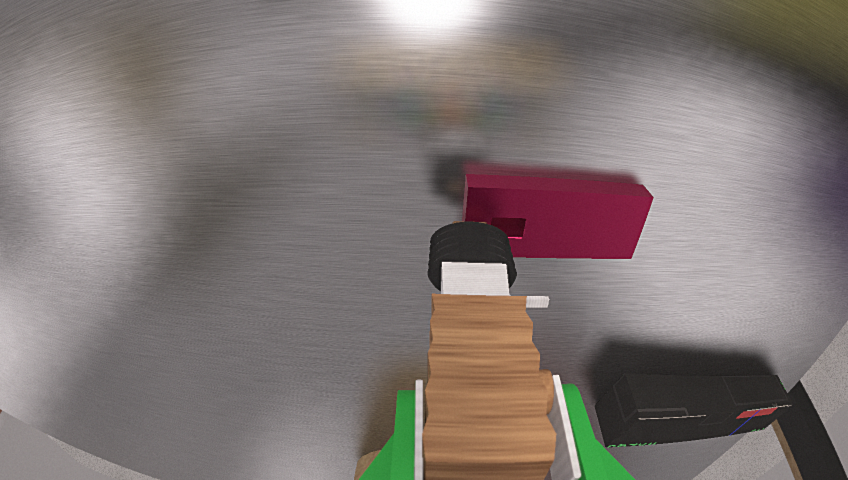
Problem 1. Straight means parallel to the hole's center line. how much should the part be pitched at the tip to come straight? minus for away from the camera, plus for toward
+6°
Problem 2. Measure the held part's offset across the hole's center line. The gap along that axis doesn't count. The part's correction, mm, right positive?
11.0 mm
